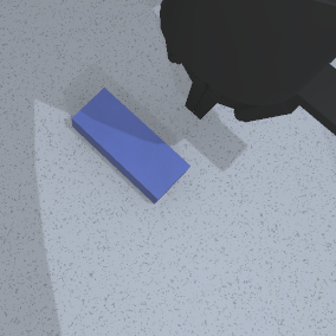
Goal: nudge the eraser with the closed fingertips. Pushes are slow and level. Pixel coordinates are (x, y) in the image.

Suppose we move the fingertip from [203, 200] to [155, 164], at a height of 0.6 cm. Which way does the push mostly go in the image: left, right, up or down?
left

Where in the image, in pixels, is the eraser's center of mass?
[129, 145]

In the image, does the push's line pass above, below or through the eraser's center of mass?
Through it

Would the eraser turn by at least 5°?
No.
